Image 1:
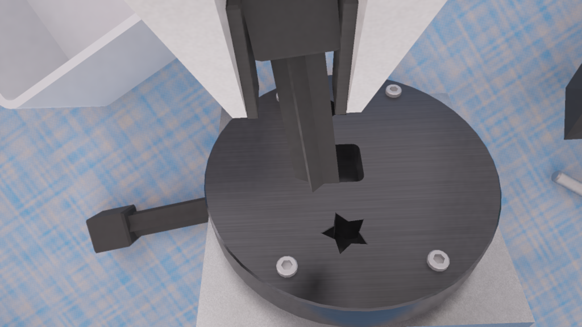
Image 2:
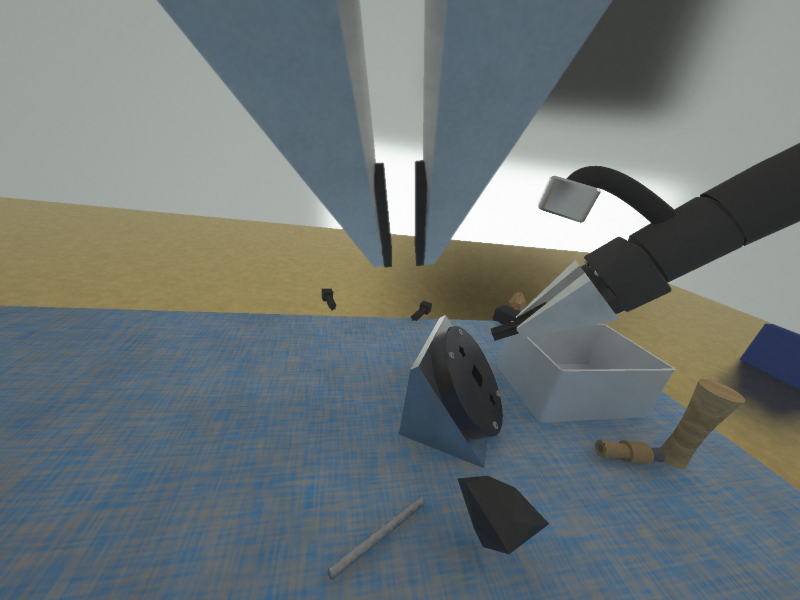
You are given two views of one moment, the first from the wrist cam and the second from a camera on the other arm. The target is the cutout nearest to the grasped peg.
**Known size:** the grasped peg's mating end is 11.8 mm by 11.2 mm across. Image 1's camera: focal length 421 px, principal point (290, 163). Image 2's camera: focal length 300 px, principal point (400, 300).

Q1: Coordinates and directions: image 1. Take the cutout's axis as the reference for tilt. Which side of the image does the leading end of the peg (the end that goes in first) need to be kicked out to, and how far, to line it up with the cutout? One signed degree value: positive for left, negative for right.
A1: 7°
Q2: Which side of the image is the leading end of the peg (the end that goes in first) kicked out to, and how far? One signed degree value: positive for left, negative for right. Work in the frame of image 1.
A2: -7°
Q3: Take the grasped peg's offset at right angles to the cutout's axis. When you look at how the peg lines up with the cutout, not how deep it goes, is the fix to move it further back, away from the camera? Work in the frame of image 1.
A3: Yes
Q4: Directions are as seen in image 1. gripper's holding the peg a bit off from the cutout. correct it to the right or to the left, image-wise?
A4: to the right
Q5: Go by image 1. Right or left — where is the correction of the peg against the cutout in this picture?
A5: Right
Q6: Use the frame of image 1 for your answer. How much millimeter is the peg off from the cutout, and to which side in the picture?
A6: 9 mm to the left
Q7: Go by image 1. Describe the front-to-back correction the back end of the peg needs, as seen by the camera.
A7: Leaning toward the camera
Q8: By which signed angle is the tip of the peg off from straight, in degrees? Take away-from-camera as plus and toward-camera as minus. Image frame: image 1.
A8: -7°
